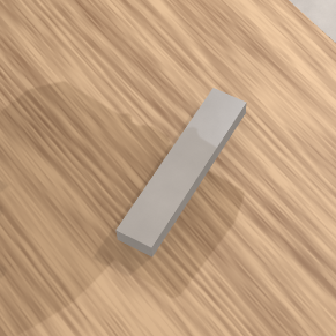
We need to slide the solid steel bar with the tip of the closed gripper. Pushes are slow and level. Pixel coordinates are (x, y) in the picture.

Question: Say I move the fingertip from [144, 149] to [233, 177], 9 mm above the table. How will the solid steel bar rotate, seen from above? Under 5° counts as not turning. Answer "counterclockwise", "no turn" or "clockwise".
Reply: clockwise
